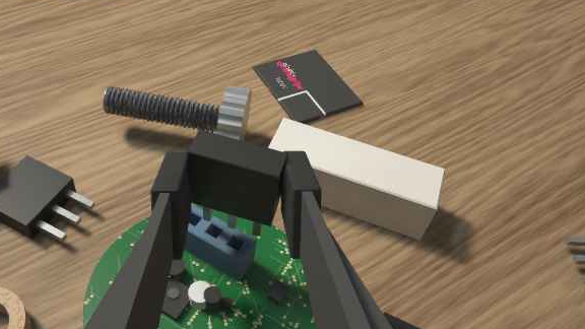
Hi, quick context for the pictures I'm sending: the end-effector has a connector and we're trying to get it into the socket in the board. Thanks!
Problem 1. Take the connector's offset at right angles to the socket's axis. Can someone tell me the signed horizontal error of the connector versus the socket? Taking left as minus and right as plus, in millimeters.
+5 mm

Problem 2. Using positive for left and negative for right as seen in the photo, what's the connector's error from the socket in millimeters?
-5 mm

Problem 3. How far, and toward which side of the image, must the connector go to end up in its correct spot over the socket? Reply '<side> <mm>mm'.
left 5mm

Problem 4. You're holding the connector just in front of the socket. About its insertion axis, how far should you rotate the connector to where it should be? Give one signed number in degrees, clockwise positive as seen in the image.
+14°

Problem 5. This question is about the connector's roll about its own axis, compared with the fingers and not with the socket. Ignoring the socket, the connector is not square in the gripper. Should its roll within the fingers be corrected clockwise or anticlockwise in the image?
Anticlockwise
